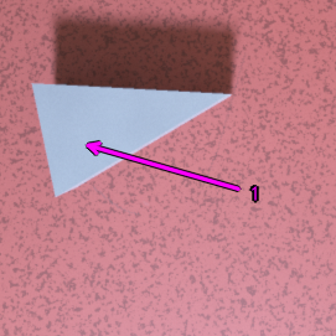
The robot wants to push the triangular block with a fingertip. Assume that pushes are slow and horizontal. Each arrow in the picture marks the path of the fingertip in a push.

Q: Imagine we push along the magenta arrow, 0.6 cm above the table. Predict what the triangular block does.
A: It slides, and turns clockwise by about 30° (seen from above).
